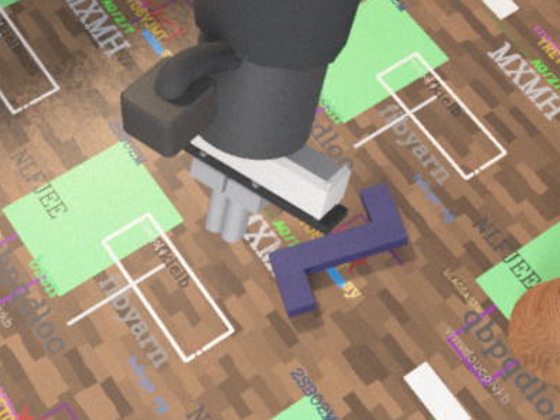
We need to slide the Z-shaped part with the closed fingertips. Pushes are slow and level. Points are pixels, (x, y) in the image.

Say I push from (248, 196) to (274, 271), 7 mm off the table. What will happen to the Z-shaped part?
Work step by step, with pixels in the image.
In the image, it goes mostly down.
The center of mass is at (338, 248).
The push's line passes left of the center of mass.
Pushing down, left of the center of mass, turns it counterclockwise.
Answer: It slides, and turns counterclockwise by about 20° (seen from above).
